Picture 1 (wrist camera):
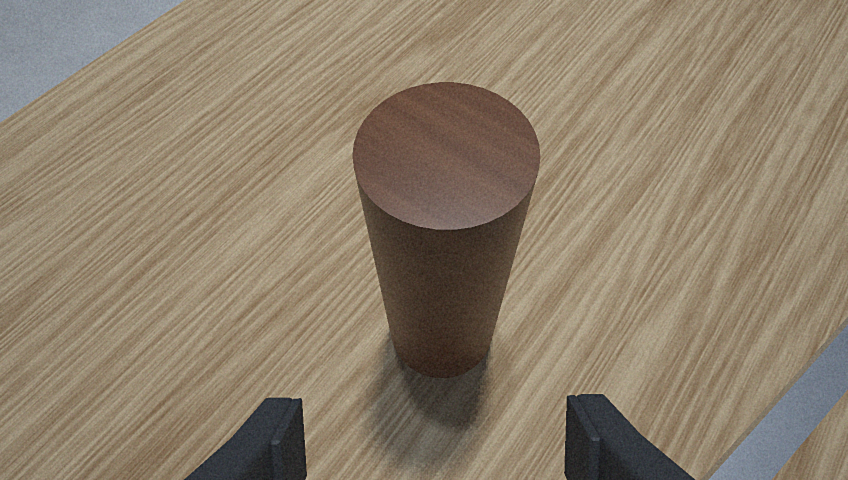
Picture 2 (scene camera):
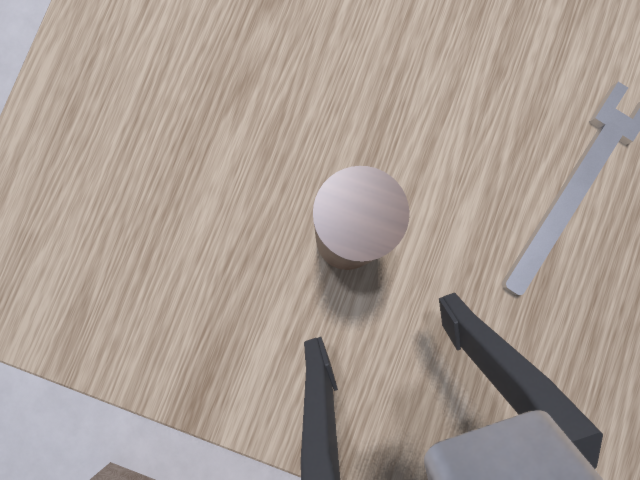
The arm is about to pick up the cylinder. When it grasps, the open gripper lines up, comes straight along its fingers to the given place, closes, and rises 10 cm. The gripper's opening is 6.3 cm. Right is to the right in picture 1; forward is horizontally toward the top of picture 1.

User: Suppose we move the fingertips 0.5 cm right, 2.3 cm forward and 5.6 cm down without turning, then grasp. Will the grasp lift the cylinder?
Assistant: No.

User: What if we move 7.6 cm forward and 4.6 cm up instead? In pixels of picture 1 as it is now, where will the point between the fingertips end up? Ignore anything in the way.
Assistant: (430, 64)

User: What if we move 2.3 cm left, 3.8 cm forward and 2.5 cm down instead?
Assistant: (360, 324)

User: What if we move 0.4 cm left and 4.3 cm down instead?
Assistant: (423, 459)
